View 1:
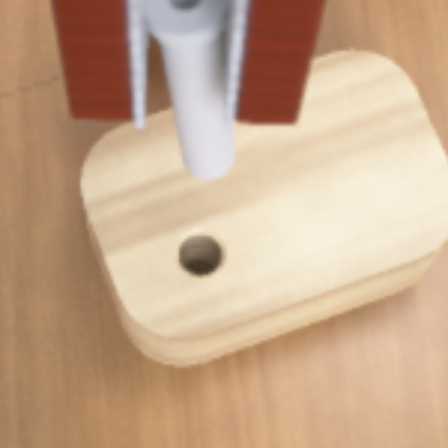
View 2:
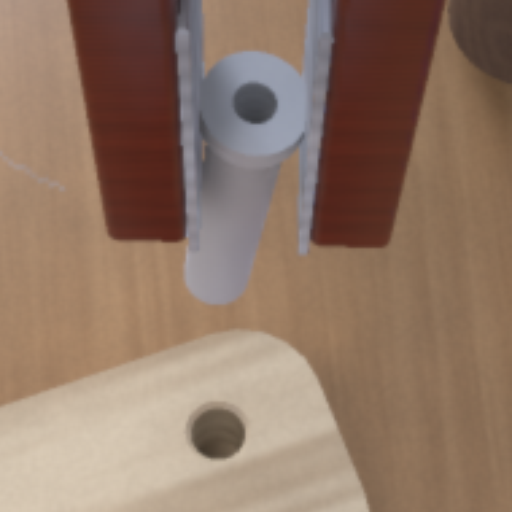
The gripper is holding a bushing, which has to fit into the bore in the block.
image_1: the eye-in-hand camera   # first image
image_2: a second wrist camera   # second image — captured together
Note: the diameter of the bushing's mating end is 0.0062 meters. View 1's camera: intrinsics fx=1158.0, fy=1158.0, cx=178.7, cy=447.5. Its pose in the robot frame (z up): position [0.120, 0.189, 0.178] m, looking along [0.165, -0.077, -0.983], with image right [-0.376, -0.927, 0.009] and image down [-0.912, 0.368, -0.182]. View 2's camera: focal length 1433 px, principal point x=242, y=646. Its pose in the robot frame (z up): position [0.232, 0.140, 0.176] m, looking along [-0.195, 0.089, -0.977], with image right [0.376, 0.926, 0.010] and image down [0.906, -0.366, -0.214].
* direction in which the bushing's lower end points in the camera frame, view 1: [0.09, 0.24, 0.97]
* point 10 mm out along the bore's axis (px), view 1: x=202, y=228
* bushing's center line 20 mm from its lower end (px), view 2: x=239, y=172
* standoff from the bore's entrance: 37 mm
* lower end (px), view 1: x=208, y=155
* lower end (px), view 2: x=216, y=274
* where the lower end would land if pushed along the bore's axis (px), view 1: x=199, y=263
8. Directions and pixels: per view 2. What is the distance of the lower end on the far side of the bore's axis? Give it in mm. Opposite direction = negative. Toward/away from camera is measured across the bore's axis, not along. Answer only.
2
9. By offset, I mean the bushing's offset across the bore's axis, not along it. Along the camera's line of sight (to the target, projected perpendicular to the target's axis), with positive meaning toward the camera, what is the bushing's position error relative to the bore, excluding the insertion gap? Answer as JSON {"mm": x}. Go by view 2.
{"mm": -2}
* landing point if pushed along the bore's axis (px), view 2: x=218, y=419
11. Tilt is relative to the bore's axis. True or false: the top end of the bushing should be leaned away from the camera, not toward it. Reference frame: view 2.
True
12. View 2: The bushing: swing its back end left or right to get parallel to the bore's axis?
left
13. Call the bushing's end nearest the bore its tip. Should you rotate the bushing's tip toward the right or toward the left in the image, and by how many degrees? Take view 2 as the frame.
Toward the right, 6°
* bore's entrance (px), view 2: x=218, y=432
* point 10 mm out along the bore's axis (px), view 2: x=217, y=400
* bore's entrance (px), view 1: x=200, y=253
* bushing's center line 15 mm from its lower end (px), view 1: x=198, y=86
